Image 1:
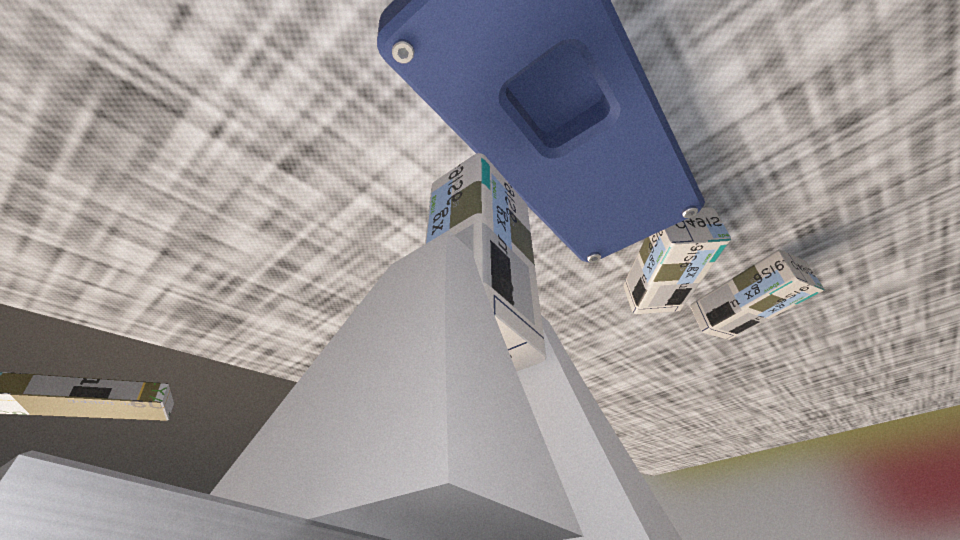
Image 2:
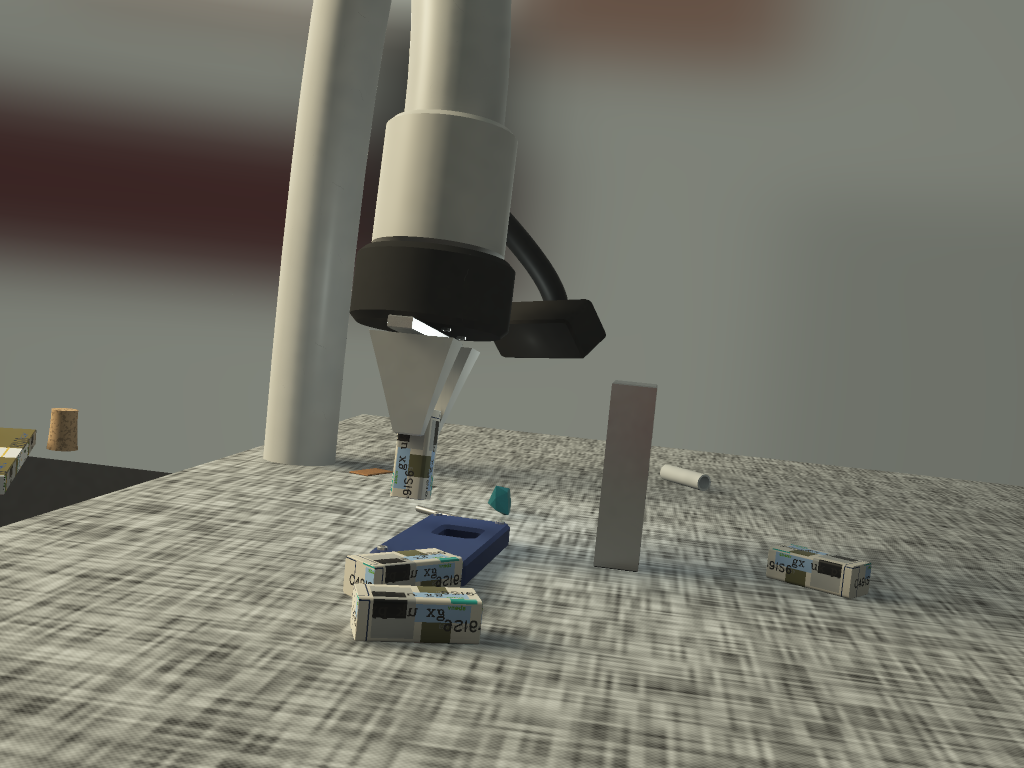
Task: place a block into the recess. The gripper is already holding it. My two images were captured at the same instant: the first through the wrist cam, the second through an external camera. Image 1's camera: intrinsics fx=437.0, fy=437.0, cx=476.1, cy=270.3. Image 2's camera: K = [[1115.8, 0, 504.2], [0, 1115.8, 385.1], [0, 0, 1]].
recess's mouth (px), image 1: (561, 105)
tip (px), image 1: (480, 196)
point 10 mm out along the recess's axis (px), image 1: (569, 129)
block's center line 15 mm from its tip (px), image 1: (480, 235)
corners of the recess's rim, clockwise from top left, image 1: (501, 94), (572, 41), (616, 116), (551, 156)
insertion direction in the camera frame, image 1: [-0.08, -0.80, 0.60]
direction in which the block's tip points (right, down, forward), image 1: [0.00, -0.73, 0.68]
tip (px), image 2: (410, 497)
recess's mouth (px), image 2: (458, 531)
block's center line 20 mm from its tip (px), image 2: (415, 459)
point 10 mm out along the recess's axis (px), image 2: (460, 512)
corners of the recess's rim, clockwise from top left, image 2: (433, 533), (446, 524), (482, 529), (471, 538)
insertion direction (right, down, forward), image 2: [-0.10, 0.99, 0.07]
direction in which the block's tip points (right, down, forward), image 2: [-0.12, 0.99, -0.06]
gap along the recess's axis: 13.9 mm
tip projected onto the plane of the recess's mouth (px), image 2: (408, 524)
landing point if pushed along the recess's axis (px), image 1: (476, 161)
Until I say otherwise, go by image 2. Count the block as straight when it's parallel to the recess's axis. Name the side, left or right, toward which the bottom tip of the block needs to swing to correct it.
right
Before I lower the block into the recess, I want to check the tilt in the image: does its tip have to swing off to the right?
Yes
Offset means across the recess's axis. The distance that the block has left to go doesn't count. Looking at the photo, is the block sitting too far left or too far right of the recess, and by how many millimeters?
Too far left, 25.9 mm
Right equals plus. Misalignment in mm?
-25.9 mm
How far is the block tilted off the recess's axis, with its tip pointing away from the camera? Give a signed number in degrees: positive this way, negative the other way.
-7
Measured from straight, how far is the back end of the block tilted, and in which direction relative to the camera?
7°, away from the camera
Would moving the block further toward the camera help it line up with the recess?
Yes
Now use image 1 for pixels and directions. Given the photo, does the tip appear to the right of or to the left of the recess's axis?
left
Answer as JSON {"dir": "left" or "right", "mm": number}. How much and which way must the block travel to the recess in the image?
{"dir": "right", "mm": 24.8}
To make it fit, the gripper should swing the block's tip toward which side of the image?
Left
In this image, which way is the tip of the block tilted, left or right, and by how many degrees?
Right, 3 degrees
